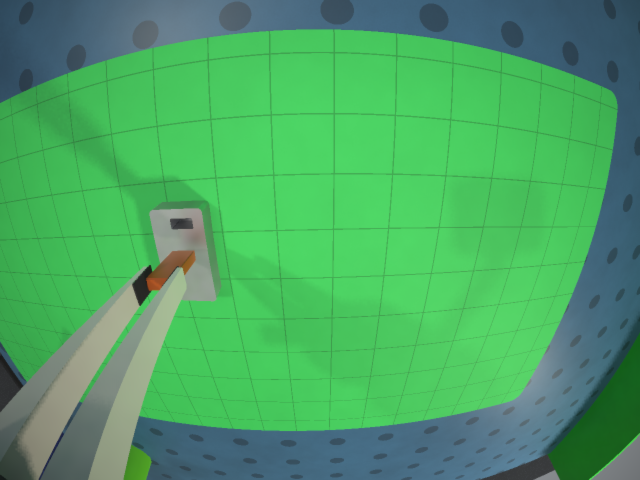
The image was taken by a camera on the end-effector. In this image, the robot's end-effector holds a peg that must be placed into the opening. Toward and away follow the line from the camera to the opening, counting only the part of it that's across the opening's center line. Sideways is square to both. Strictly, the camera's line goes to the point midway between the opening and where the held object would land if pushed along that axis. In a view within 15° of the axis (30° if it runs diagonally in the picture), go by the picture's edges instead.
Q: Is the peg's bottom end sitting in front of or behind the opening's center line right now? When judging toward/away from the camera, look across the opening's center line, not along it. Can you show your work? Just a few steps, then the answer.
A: Tip at (184, 255), opening at (181, 223)
Gap along the axis ≈ 8.9 mm
Pushed straight in, it lands at (189, 248)
Its miss has a component of 13.8 px away from the viewer
Scale that way ≈ 1.42 px/mm
Offset = 13.8 / 1.42 = 9.7 mm
Answer: Behind

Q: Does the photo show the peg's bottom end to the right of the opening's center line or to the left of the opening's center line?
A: Right

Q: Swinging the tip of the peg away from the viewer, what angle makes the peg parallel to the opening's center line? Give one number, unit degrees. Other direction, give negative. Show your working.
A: Tip at (184, 255)
30 mm back along its center line: (165, 277)
If it were straight, that would be at (164, 283)
The difference has a component of 5.5 px toward the viewer
At about 1.49 px/mm, that's 5.5 / 1.49 = 3.7 mm
Its back end leans asin(3.7 / 30) = 7° that way, so its tip points away from the viewer
Answer: -7
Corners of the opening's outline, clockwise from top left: (169, 218), (191, 218), (193, 228), (171, 229)
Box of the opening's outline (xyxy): [169, 218, 193, 229]
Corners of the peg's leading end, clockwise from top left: (173, 251), (193, 250), (195, 259), (174, 260)
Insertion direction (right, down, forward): [-0.04, -0.42, 0.91]
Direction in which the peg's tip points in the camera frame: [-0.09, -0.31, 0.95]
